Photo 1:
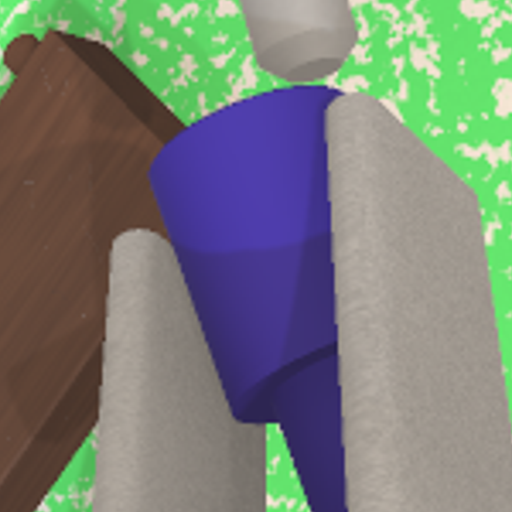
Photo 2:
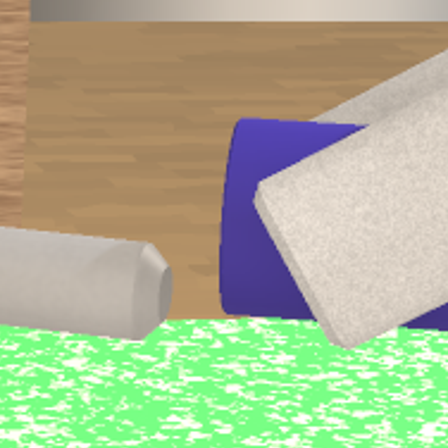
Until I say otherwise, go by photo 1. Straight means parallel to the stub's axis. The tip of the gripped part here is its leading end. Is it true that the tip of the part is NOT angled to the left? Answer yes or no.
no

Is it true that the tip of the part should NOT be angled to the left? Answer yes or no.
yes

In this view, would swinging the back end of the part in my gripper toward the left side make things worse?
No

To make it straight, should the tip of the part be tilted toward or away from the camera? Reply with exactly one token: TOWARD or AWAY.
TOWARD

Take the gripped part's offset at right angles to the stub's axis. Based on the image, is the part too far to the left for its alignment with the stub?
Yes

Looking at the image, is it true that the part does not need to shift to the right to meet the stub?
No

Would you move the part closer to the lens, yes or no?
No

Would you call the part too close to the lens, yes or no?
Yes
